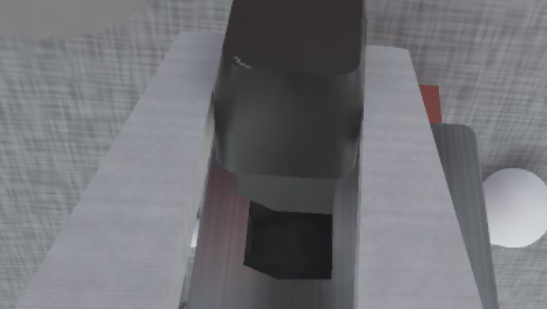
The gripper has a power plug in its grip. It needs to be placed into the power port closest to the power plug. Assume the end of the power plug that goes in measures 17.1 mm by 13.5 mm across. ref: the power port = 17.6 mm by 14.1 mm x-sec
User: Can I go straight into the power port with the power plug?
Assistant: Not yet. Tilt the power plug's tail end 2.4° to the left and 2.4° toward the viewer, pivoting on its leading end. Turn it 2.1° anticlockwise, as seen from its tail end. Then guide it straight in.

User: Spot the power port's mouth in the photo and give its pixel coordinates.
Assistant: [290, 231]

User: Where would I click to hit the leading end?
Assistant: [289, 165]

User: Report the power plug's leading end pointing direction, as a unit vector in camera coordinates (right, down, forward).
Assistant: [-0.18, 0.70, 0.69]

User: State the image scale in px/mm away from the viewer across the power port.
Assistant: 5.2

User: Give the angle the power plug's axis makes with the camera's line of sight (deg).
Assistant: 38.4

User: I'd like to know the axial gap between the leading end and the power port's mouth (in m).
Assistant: 0.0191

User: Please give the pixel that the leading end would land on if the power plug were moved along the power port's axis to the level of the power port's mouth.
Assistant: [290, 232]
